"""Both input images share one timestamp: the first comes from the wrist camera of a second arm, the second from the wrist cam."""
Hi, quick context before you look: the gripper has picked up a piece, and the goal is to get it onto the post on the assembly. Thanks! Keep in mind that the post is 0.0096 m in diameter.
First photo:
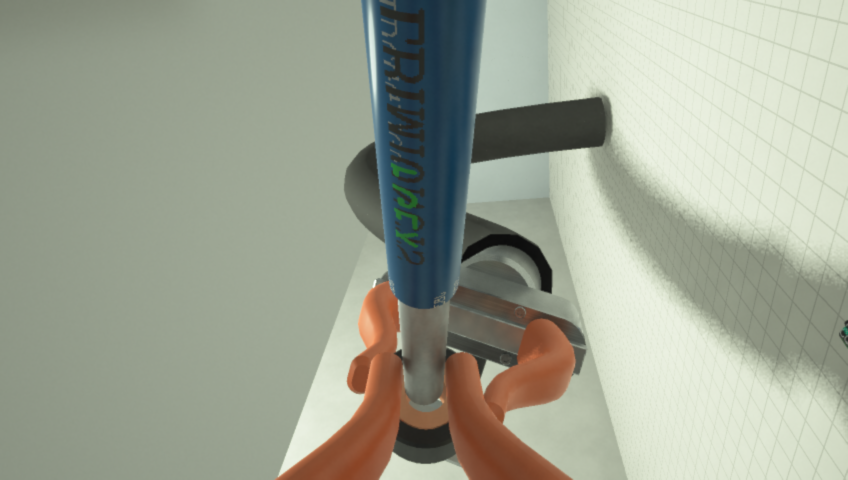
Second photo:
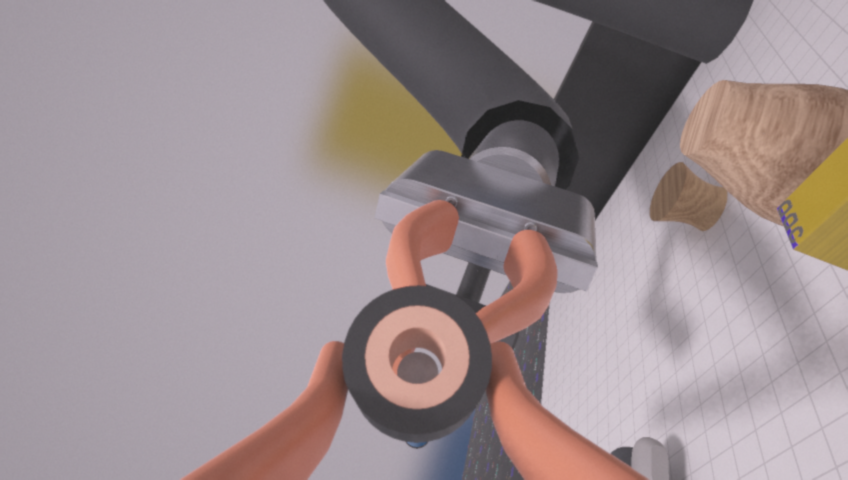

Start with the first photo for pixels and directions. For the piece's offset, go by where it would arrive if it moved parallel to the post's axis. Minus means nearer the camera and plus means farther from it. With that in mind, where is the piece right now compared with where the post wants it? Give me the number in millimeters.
+2 mm
